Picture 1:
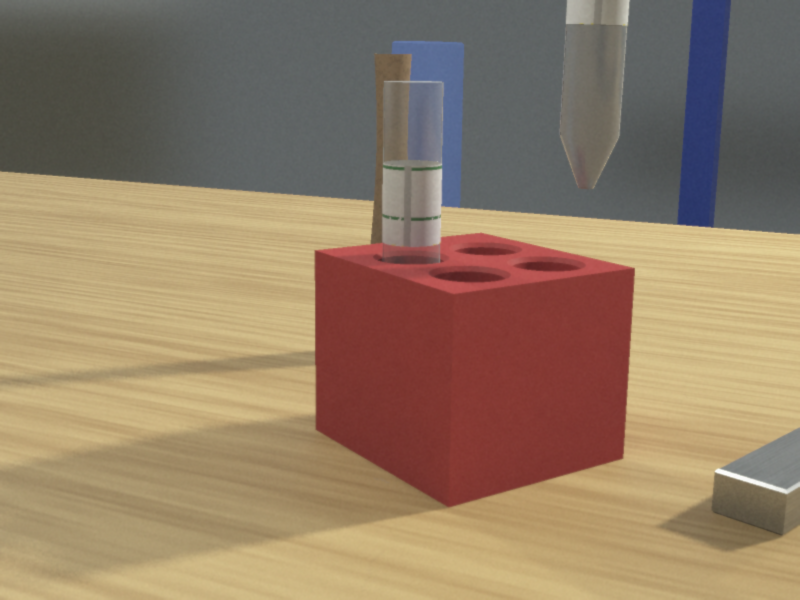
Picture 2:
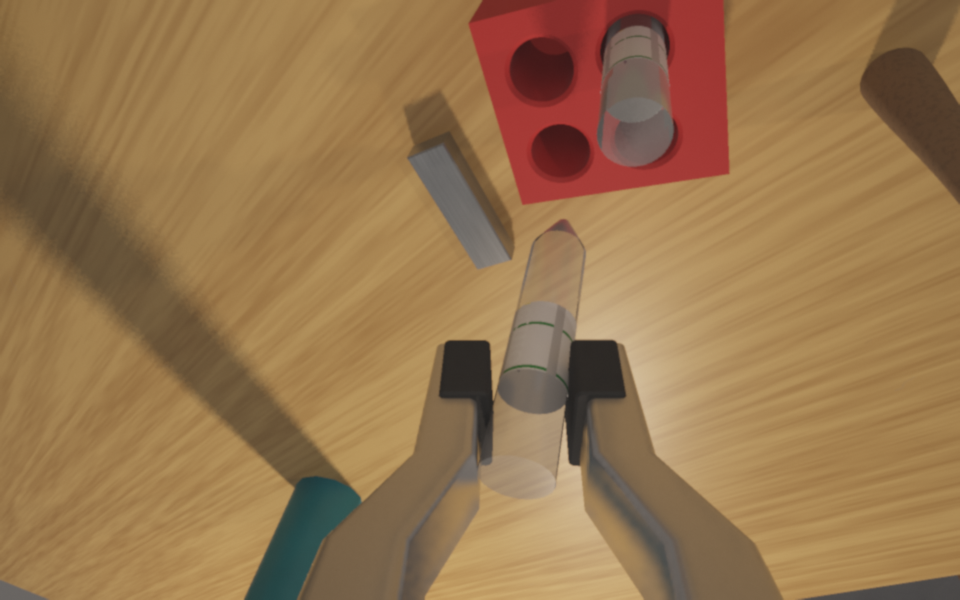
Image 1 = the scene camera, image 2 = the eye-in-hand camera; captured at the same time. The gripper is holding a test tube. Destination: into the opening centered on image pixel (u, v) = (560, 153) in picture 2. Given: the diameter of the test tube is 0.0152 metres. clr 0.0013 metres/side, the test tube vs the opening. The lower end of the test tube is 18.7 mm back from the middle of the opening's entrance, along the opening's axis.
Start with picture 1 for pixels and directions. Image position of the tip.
(585, 188)
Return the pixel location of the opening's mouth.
(546, 263)
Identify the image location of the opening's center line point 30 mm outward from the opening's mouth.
(551, 146)
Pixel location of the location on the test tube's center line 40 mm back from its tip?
(596, 29)
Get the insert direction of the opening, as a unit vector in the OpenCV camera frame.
[-0.01, 0.98, 0.22]
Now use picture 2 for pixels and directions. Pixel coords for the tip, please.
(563, 224)
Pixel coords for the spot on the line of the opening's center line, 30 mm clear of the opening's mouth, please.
(549, 210)
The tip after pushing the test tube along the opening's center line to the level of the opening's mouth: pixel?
(568, 189)
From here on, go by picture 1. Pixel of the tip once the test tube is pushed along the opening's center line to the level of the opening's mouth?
(582, 258)
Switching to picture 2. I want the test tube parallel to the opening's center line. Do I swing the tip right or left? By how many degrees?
Left, 1 deg
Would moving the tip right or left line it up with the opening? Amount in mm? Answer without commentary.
Left, 4.4 mm
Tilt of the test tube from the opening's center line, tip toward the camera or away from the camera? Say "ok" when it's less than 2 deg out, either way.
ok
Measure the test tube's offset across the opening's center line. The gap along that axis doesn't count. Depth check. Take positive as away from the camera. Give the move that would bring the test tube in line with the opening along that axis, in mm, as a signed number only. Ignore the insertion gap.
-11.8
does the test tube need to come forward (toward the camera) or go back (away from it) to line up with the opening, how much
forward, 11.8 mm
